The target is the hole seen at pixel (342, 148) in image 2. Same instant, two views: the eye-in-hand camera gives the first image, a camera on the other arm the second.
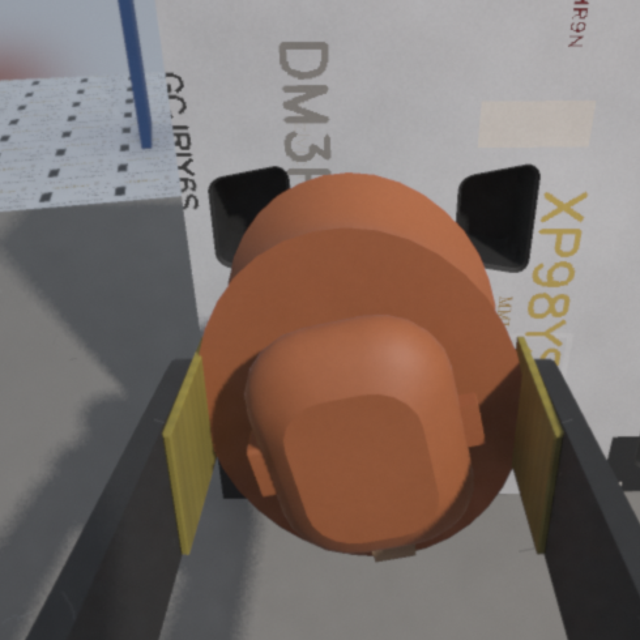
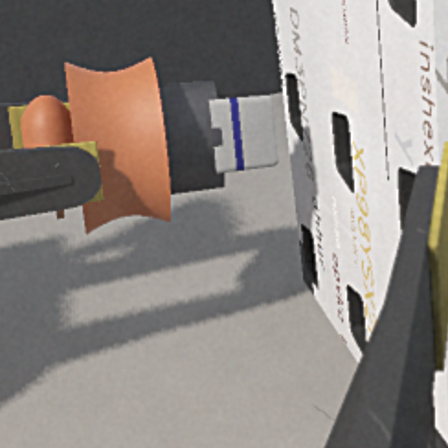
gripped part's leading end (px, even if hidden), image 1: [363, 251]
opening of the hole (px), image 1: [495, 221]
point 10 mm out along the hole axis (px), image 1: [503, 238]
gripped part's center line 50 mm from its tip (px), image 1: [363, 365]
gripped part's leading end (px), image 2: [270, 129]
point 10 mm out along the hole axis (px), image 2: [314, 154]
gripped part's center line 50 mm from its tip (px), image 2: [121, 144]
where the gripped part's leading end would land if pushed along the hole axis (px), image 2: [313, 121]
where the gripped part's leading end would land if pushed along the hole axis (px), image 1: [361, 221]
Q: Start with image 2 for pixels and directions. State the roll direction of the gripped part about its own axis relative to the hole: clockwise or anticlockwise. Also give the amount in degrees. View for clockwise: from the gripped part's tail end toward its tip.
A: anticlockwise, 13 degrees
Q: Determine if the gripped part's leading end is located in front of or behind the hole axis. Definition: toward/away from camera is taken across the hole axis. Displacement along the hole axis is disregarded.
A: behind
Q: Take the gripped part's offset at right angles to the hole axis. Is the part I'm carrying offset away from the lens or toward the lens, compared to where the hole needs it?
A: It's offset away from the lens.
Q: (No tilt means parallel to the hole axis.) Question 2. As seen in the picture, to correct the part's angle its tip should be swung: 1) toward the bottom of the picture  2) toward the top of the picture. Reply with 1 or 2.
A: 2
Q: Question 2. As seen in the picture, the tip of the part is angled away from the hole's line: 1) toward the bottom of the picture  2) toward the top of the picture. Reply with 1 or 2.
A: 1
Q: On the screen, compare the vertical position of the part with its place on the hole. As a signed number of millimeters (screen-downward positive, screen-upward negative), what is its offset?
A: -12 mm
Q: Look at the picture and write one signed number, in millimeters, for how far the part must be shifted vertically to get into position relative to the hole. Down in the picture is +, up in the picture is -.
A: +12 mm
